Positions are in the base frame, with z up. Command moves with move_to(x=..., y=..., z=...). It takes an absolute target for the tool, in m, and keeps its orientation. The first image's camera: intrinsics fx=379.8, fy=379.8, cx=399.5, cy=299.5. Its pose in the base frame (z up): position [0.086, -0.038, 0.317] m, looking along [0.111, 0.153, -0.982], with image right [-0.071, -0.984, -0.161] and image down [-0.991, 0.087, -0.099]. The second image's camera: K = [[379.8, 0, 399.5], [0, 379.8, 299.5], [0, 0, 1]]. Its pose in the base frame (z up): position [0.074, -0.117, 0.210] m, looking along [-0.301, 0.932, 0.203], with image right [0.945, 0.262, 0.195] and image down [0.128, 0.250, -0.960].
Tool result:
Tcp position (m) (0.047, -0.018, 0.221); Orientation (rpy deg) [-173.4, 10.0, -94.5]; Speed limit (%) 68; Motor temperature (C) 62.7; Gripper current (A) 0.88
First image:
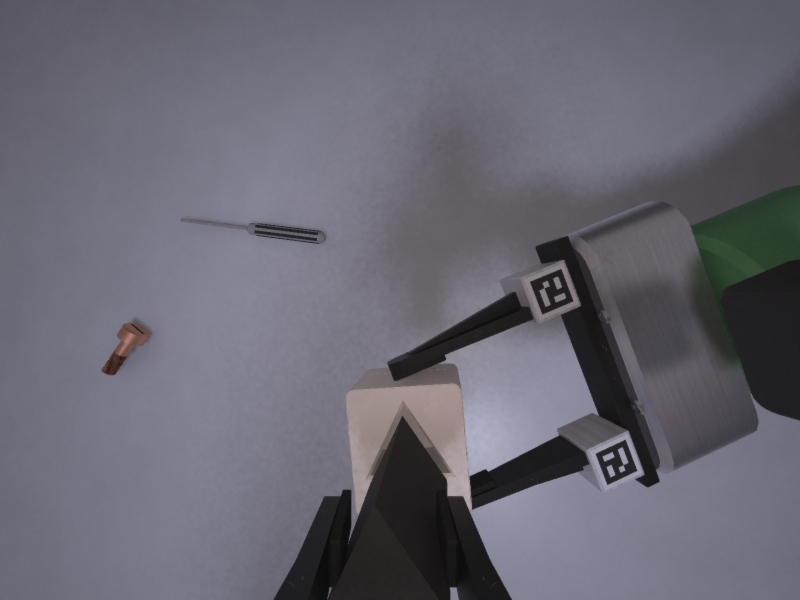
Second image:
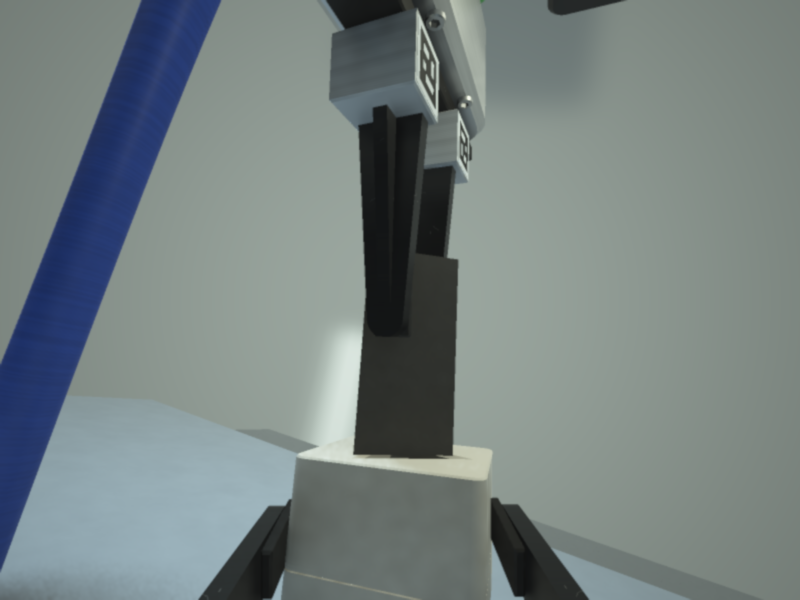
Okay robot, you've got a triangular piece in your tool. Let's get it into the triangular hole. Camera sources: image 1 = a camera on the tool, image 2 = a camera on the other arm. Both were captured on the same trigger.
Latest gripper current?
0.88 A

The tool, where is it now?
(0.047, -0.018, 0.221)
